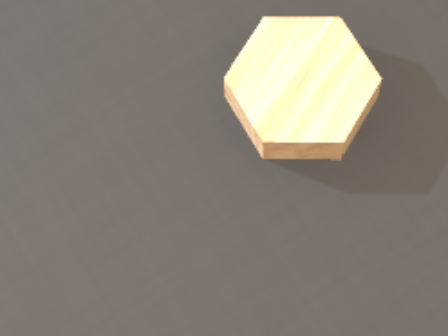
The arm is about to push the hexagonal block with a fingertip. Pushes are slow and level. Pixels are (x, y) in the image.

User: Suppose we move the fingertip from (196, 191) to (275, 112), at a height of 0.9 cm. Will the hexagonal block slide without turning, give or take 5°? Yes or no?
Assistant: Yes
